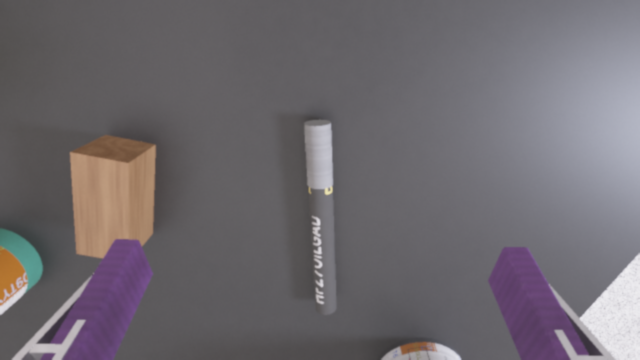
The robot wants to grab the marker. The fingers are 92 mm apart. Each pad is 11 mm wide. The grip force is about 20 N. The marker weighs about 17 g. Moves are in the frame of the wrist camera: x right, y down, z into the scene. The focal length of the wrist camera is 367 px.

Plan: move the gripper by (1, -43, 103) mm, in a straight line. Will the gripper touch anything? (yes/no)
no

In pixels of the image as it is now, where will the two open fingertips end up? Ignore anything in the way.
(238, 139) and (406, 142)
